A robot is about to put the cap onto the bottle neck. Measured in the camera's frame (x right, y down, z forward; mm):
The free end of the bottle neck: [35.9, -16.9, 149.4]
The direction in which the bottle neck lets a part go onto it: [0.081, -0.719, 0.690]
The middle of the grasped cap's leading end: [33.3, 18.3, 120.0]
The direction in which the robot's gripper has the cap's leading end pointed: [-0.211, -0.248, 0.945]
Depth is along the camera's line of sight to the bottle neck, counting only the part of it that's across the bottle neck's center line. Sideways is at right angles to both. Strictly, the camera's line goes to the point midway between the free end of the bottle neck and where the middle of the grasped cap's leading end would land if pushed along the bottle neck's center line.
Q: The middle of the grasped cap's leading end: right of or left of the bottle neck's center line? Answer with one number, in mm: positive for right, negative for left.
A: 0.3
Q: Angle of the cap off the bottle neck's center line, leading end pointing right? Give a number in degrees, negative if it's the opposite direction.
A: -24
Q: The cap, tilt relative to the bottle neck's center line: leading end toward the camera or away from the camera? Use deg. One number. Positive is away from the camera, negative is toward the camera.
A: 27
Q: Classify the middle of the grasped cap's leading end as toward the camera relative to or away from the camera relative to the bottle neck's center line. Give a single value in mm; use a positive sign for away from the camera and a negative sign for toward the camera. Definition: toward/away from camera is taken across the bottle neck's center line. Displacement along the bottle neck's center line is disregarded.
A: 3.3
